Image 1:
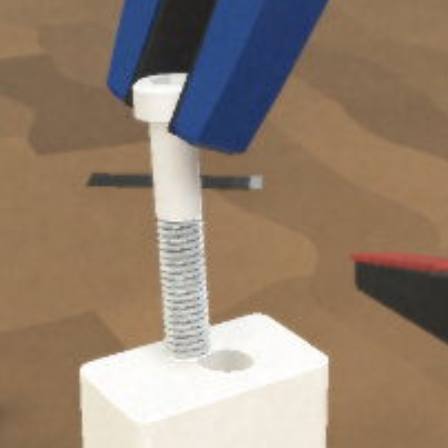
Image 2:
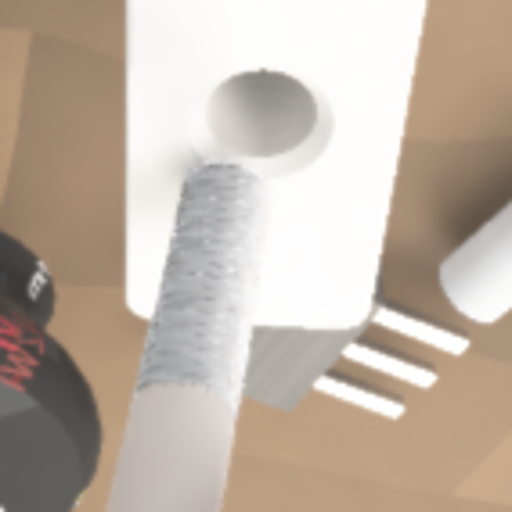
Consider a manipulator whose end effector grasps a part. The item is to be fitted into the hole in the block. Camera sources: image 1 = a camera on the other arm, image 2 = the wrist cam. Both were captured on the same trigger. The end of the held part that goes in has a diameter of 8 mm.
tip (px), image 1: (188, 353)
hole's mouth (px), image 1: (227, 355)
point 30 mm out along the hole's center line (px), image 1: (227, 194)
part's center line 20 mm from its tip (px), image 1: (181, 242)
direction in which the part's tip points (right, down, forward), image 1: [0.06, 0.97, 0.25]
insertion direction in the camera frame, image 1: [0.00, 0.94, 0.34]
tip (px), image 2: (227, 192)
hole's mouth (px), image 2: (260, 125)
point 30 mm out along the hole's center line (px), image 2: (255, 403)
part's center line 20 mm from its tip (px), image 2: (193, 365)
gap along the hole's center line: 1.2 mm
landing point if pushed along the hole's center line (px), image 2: (228, 182)
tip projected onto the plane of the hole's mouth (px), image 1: (188, 359)
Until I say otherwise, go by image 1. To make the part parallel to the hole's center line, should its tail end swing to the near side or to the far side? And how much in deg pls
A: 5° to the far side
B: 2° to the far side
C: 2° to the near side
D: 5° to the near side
D
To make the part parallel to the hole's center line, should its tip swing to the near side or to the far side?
far side
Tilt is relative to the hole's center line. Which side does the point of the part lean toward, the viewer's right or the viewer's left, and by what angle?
The viewer's right, 3°
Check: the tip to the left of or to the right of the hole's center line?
left
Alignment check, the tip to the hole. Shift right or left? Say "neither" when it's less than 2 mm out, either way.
right
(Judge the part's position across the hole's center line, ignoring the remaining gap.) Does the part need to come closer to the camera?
No.
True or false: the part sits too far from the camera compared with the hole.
False
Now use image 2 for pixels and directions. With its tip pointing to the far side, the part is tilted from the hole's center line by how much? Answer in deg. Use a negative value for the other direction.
0
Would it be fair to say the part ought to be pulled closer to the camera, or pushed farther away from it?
pulled
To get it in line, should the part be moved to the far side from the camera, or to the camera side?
To the camera side, 6.3 mm.
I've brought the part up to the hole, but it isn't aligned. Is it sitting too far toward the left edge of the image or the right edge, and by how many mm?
The left edge, 2.5 mm
